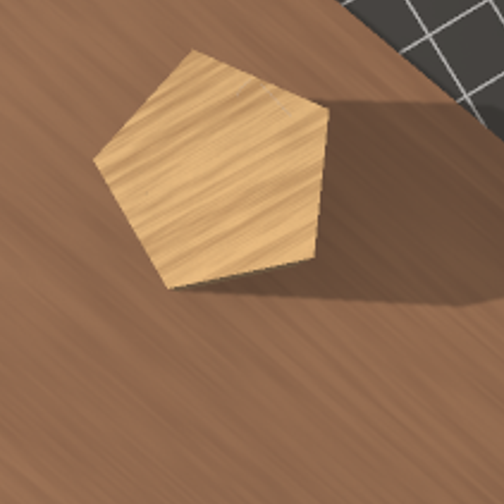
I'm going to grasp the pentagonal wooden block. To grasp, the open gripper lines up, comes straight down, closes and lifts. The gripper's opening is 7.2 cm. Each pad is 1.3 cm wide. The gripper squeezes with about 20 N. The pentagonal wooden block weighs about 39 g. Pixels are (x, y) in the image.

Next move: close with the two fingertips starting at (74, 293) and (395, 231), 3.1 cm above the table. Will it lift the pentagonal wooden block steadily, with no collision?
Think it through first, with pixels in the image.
Way in: clear.
The fingers overlap it by 0.7 cm from their tips.
Width at the pads: 3.6 cm
Once gripped, the pads press on it about 20° from head-on.
Weight: about 39 g
Center of mass: (219, 186), 1.9 cm horizontally from the middle of where it's gripped
The pads can hold that.
Answer: Yes.
